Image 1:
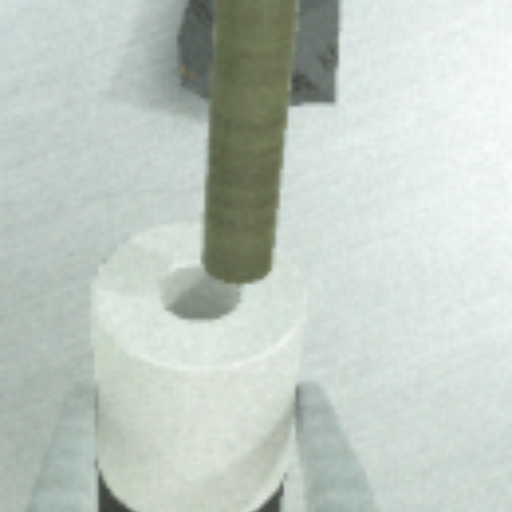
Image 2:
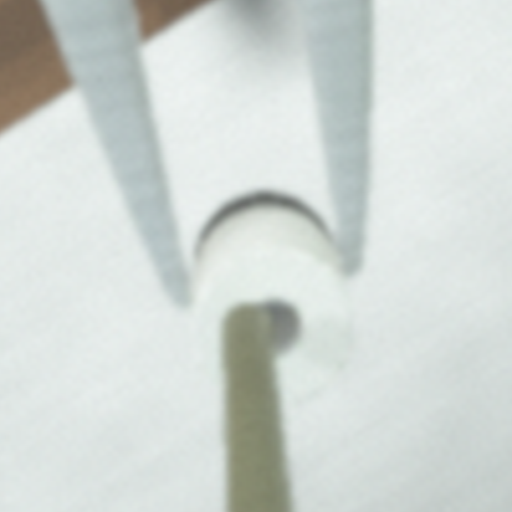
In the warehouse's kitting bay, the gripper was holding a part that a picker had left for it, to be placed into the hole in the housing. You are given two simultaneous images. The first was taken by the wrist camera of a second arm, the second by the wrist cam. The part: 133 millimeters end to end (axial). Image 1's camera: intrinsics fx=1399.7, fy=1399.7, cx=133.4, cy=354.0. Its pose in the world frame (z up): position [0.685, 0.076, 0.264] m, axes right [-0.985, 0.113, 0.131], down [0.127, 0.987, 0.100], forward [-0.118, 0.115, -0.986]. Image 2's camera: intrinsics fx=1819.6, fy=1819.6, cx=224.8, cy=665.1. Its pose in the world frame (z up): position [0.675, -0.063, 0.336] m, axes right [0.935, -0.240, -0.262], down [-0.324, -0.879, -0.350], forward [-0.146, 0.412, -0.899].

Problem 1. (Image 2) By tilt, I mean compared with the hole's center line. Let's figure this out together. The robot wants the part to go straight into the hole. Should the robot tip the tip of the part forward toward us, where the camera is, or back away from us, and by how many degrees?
Back away from us, 3 degrees.
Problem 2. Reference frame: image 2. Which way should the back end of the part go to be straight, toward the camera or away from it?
Toward the camera, by 3°.
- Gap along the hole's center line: 7 mm
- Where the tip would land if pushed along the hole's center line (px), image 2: (245, 314)
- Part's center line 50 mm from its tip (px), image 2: (256, 463)
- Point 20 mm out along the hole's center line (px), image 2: (279, 370)
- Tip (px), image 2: (246, 327)
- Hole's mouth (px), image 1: (199, 290)
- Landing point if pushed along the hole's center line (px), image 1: (233, 310)
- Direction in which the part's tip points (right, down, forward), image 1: [-0.01, 0.72, 0.70]
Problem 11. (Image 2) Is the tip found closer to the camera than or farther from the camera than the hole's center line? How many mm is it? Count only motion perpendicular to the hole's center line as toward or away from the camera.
Closer, 3 mm
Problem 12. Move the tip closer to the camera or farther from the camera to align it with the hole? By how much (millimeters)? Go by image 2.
Farther, 3 mm
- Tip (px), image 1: (237, 261)
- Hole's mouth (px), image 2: (273, 329)
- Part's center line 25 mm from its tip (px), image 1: (252, 53)
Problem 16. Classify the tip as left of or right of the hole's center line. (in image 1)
Right
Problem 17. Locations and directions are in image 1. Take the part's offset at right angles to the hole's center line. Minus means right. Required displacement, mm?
4 mm
